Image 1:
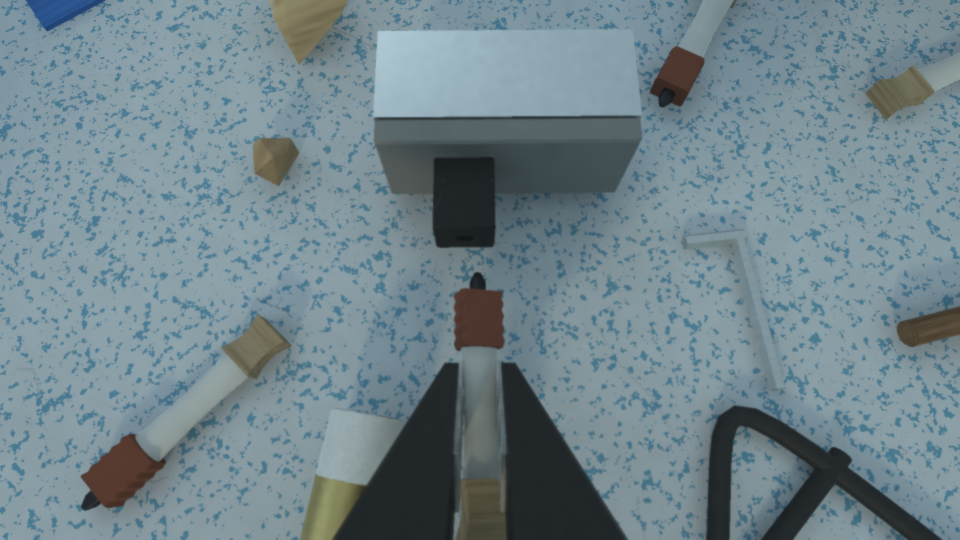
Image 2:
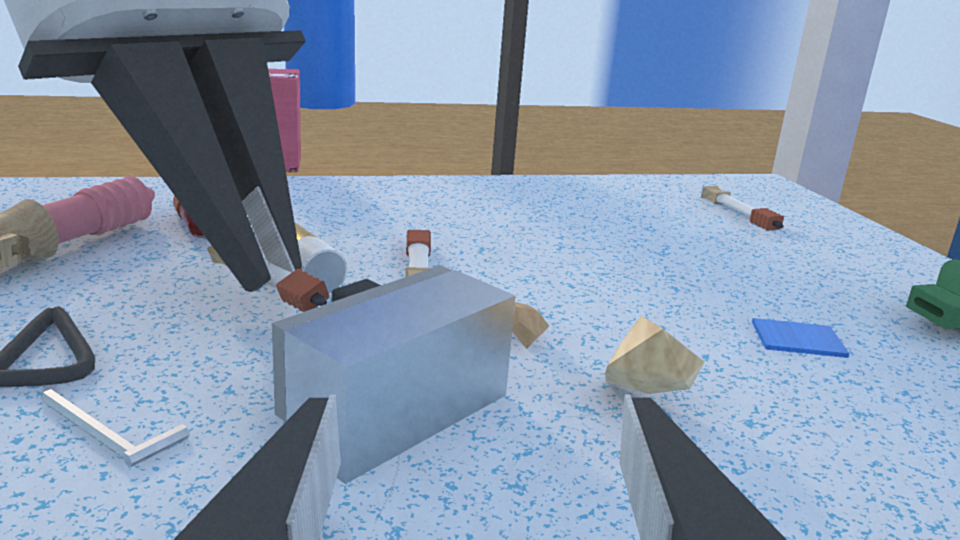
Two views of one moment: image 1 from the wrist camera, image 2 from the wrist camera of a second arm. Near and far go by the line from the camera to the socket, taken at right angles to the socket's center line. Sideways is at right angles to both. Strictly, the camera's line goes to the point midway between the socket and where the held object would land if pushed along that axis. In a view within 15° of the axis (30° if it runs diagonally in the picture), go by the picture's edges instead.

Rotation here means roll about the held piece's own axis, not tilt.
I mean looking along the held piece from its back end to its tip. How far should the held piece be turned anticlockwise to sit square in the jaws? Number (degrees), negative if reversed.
20.1

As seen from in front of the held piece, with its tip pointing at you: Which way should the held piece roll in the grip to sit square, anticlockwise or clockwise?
Clockwise

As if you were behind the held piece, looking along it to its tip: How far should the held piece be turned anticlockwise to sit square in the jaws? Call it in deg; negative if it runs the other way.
20.1

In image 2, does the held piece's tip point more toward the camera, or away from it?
Toward

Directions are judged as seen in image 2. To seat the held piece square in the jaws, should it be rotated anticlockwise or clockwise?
Clockwise
